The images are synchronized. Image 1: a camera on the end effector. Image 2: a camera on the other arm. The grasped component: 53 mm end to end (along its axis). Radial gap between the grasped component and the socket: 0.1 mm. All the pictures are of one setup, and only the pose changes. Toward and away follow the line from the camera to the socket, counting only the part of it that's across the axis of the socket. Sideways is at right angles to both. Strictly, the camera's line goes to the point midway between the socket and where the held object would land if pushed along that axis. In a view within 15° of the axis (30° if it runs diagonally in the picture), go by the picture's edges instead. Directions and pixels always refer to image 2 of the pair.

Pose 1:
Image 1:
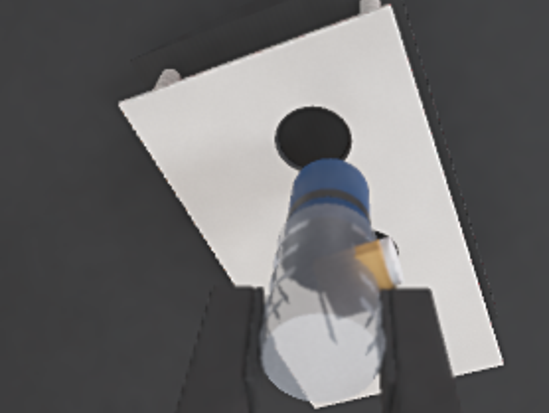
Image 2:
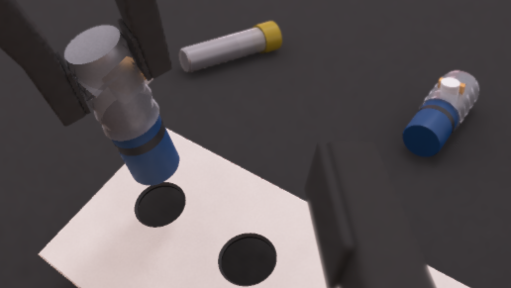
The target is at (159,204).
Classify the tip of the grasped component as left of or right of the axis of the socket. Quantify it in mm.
4.5 mm right
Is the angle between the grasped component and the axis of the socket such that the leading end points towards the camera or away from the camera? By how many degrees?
6.8 deg towards

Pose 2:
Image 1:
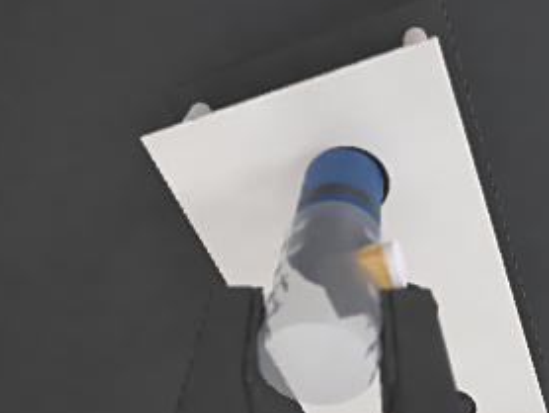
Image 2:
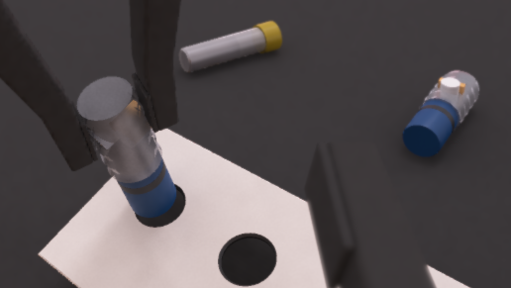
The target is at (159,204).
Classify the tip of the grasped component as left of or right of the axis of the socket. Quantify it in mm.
0.9 mm left
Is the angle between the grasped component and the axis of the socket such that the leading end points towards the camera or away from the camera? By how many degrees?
1.0 deg away
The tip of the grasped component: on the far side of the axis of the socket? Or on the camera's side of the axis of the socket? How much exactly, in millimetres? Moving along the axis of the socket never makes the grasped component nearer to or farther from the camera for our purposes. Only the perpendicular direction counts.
1.9 mm to the far side

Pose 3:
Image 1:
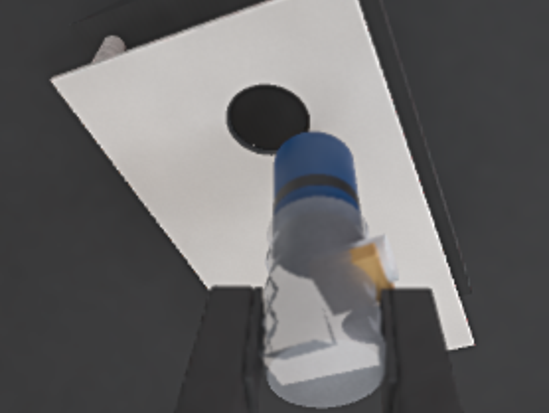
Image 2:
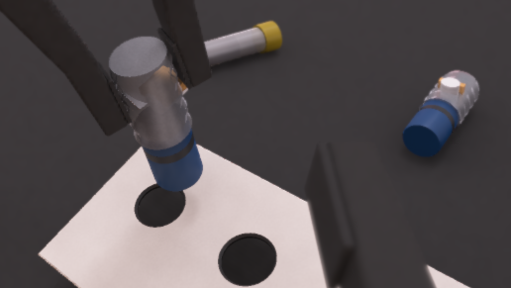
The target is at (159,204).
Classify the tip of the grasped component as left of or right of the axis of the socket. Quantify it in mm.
10.6 mm right
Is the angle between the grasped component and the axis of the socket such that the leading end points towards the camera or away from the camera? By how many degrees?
1.4 deg towards

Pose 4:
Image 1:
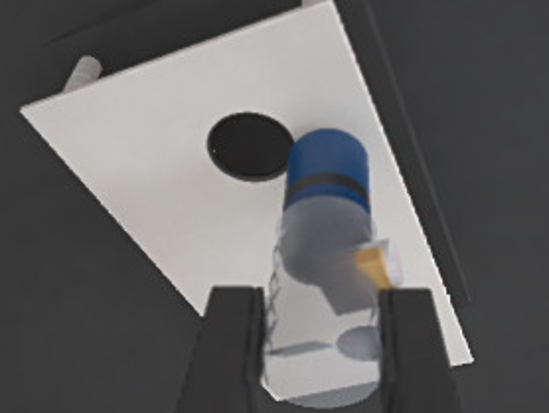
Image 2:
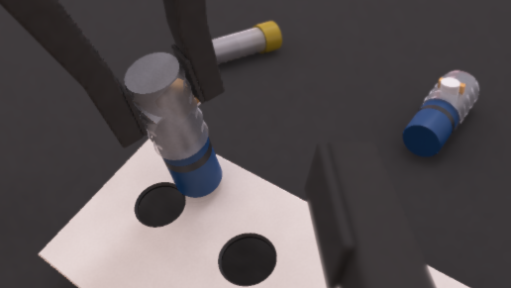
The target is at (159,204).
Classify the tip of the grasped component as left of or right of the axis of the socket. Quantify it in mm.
16.2 mm right
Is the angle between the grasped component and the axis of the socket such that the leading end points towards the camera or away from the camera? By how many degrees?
1.6 deg towards
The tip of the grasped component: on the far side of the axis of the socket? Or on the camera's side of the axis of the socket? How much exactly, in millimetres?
1.1 mm to the far side

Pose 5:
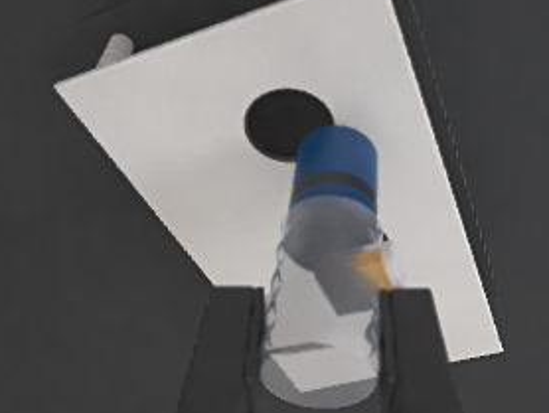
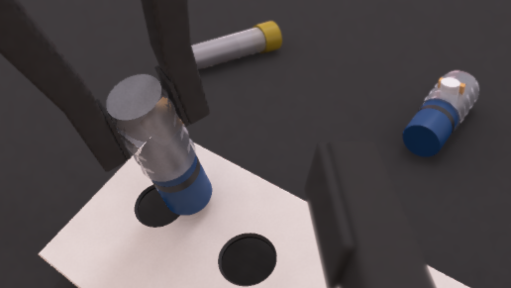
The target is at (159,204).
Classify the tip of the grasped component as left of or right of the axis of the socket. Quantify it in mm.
10.5 mm right
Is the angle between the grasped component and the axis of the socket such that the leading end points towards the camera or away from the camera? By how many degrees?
0.3 deg away
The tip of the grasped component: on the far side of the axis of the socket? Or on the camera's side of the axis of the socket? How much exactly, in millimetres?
4.1 mm to the camera's side
